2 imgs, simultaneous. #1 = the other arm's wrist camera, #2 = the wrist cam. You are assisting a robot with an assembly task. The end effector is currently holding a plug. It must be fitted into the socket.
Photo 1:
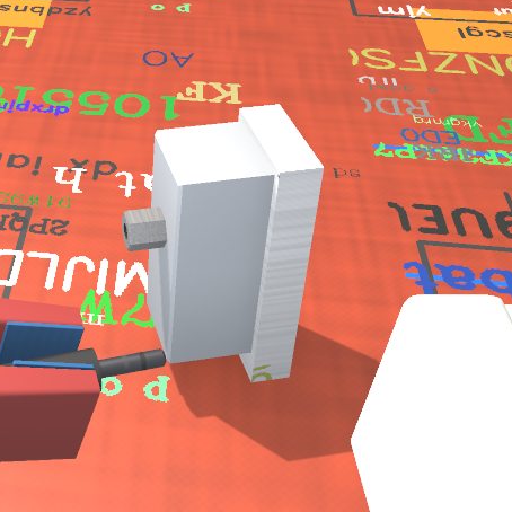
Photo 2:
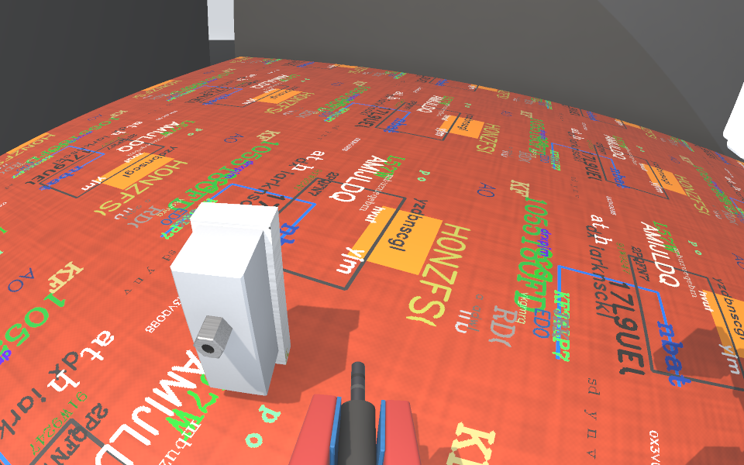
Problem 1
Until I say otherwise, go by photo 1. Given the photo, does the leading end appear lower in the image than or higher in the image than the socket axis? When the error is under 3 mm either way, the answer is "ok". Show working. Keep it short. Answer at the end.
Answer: Leading end at (164, 357), socket at (125, 231)
Gap along the axis ≈ 2.3 mm
Pushed straight in, it lands at (175, 355)
Its miss has a component of 128.2 px toward the bottom of the picture
Scale that way ≈ 4.66 px/mm
Offset = 128.2 / 4.66 = 27.5 mm
=> Lower
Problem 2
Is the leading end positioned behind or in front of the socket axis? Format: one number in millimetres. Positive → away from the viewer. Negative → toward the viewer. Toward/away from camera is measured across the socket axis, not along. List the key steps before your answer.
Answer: Photo 1: leading end at (164, 357), socket at (125, 231)
Photo 2: leading end at (358, 364), socket at (208, 348)
Let g be the gap along the axis, d the offset away from photo 1's camera, and s the offset downward in photo 1
s ≈ 27.5 mm
In photo 1 it looks -4.4 mm out along the axis: 0.98 g + 0.19 d - 0.01 s = -4.4
In photo 2 it looks -10.9 mm out along the axis: 0.82 g + 0.54 d + 0.19 s = -10.9
Solving: g = 2.2 mm, d = -33.3 mm
=> -33.3
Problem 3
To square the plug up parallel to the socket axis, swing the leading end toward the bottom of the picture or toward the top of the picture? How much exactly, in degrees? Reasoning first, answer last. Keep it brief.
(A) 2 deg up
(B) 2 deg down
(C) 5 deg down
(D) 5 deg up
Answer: Leading end at (164, 357)
10 mm back along its center line: (115, 366)
If it were straight, that would be at (115, 363)
The difference has a component of 2.3 px toward the bottom of the picture
At about 5.29 px/mm, that's 2.3 / 5.29 = 0.4 mm
Its rear end leans asin(0.4 / 10) = 2° that way, so its leading end points toward the top of the picture
=> B
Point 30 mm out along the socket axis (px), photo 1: (2, 246)
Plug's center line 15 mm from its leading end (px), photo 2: (357, 412)
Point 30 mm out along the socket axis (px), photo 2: (173, 438)
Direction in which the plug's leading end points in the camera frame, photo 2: [-0.01, -0.57, 0.82]
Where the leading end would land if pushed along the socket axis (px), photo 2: (358, 357)
